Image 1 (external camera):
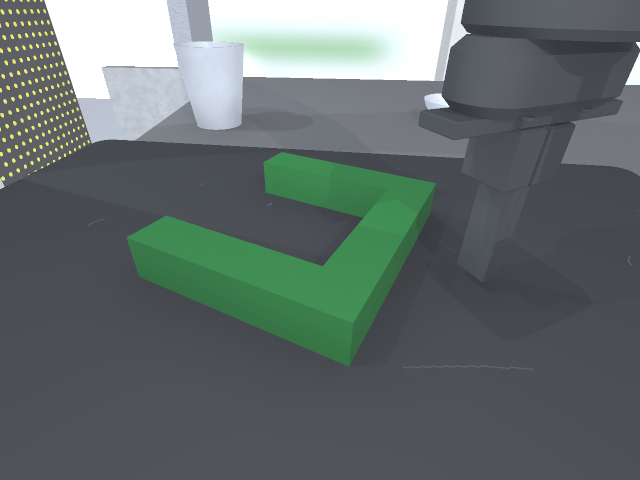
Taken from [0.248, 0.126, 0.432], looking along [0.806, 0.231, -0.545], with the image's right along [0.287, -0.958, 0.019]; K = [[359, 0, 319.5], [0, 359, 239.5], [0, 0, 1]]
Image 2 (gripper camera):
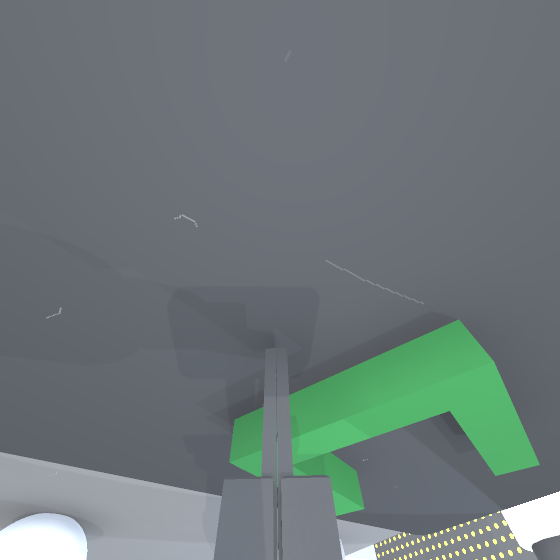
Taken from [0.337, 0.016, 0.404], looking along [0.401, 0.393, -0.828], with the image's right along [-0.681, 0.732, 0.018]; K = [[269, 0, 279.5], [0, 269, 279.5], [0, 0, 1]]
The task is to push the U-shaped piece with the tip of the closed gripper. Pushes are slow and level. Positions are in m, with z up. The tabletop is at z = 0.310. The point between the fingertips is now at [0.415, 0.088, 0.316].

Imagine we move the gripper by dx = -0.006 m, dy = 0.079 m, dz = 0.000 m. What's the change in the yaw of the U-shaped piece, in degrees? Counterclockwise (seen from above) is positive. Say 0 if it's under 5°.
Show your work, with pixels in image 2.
The push goes from [276, 358] to [380, 412].
In image 2, it goes mostly right.
The center of mass is at [372, 433]. Projected to the push's height, it's at [370, 423].
The push's line passes above the center of mass.
Pushing right, above the center of mass, turns it clockwise.
Answer: -10
